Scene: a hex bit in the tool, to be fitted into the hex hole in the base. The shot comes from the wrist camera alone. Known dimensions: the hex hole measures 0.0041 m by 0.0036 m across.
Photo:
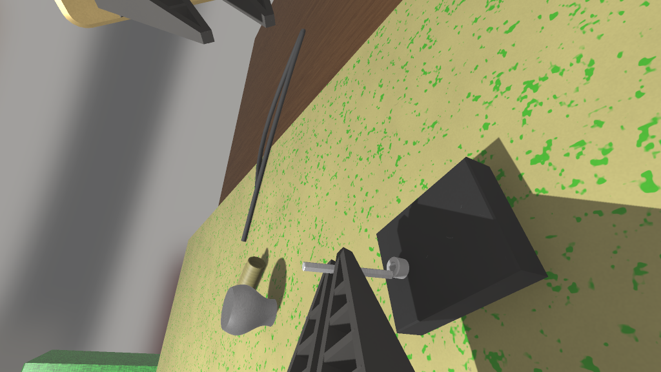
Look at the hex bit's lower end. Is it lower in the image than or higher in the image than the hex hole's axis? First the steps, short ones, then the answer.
Tip at (391, 274), hex hole at (392, 266)
Gap along the axis ≈ 0.3 mm
Pushed straight in, it lands at (392, 274)
Its miss has a component of 8.0 px toward the bottom of the picture
Scale that way ≈ 2.67 px/mm
Offset = 8.0 / 2.67 = 3.0 mm
Answer: lower
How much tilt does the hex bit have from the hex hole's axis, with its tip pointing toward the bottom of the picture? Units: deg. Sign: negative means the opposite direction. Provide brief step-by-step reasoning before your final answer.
Tip at (391, 274)
30 mm back along its center line: (317, 267)
If it were straight, that would be at (322, 262)
The difference has a component of 6.6 px toward the bottom of the picture
At about 2.96 px/mm, that's 6.6 / 2.96 = 2.2 mm
Its tail end leans asin(2.2 / 30) = 4° that way, so its tip points toward the top of the picture
Answer: -4
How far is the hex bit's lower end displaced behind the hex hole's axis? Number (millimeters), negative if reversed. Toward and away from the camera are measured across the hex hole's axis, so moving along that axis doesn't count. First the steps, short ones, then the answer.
Tip at (391, 274), hex hole at (392, 266)
Gap along the axis ≈ 0.3 mm
Pushed straight in, it lands at (392, 274)
Its miss has a component of 1.1 px toward the viewer
Scale that way ≈ 1.67 px/mm
Offset = 1.1 / 1.67 = 0.7 mm
Answer: -0.7
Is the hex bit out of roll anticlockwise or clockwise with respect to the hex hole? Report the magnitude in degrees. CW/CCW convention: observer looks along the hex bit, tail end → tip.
Hard to tell from this view: probably between 15° clockwise and 27° anticlockwise. A closer look or another angle would help.
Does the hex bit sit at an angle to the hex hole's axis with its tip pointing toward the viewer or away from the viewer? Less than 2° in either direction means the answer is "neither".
toward
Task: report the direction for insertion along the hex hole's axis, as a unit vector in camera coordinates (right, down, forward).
[0.86, 0.26, 0.43]
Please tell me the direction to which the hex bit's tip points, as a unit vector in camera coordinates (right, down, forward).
[0.93, 0.17, 0.33]
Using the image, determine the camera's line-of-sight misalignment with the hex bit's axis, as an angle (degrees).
59°
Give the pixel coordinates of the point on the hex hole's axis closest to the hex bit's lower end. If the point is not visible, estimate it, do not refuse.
(391, 266)
